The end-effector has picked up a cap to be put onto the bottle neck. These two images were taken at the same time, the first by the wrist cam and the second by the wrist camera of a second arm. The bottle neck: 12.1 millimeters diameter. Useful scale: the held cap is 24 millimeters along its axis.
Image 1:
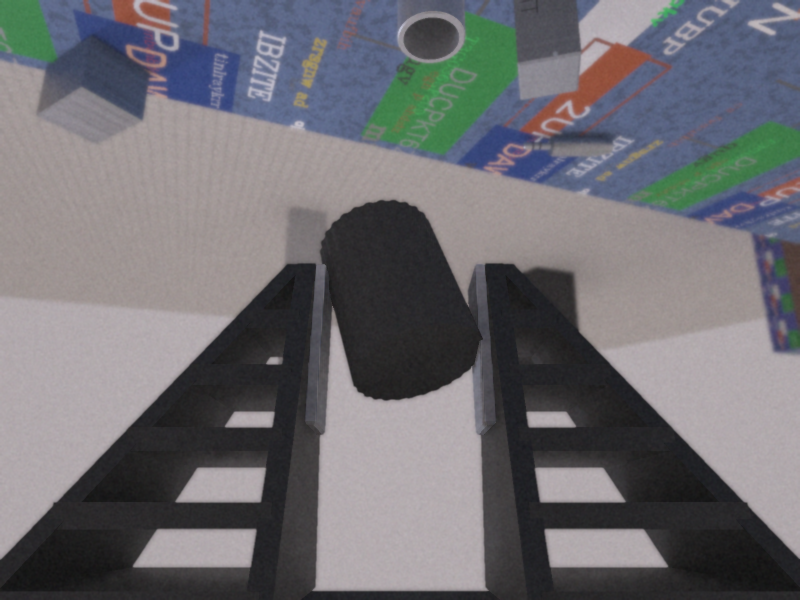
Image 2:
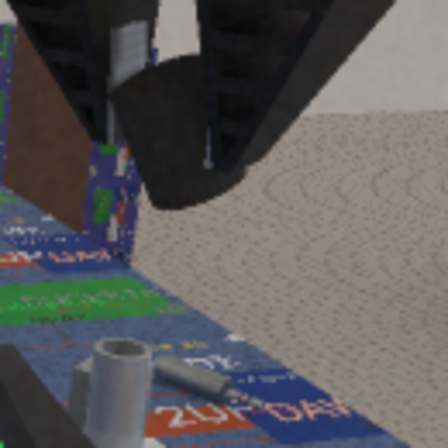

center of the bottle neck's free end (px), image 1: (431, 39)
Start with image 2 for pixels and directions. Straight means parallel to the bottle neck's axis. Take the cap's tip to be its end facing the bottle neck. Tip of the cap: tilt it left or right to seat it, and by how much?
Left by 26°
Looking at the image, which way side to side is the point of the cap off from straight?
Right
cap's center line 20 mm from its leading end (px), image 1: (410, 340)
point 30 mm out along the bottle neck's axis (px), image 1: (433, 194)
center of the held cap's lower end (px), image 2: (198, 187)
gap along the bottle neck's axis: 36.8 mm
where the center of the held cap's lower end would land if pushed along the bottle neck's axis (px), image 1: (380, 59)
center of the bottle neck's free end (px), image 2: (123, 348)
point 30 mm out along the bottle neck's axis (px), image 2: (140, 212)
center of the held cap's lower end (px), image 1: (376, 244)
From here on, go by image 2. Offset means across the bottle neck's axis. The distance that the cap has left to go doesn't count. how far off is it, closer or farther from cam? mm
closer, 1.4 mm
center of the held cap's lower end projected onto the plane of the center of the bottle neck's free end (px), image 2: (173, 356)
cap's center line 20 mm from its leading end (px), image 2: (164, 97)
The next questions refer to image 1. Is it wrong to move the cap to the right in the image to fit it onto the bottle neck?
No
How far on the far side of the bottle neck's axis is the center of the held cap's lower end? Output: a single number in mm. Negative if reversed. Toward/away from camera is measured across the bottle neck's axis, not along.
+5.0
